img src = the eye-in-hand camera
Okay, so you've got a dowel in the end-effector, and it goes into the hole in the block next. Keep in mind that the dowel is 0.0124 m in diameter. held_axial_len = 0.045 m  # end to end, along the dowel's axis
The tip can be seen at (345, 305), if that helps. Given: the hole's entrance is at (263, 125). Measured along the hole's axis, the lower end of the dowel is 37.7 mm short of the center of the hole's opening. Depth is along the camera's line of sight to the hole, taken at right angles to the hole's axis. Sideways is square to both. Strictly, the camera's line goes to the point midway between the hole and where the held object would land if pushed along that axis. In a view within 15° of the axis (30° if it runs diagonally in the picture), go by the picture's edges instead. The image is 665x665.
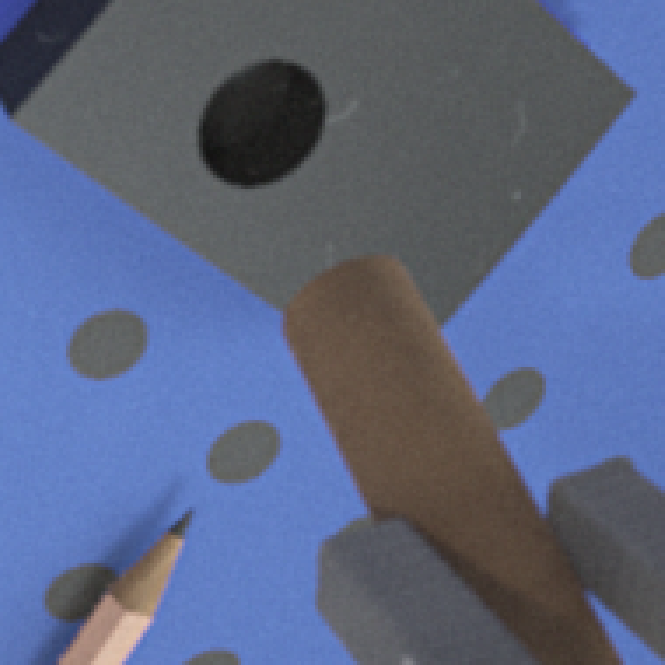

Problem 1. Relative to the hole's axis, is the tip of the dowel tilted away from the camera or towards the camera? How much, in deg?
towards, 14°
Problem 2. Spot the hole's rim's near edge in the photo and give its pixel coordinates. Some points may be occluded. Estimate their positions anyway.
(225, 80)
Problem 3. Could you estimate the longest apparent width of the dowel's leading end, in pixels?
140 px
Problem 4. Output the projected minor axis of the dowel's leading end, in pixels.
77 px
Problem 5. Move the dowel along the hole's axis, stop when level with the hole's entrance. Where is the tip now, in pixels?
(207, 136)
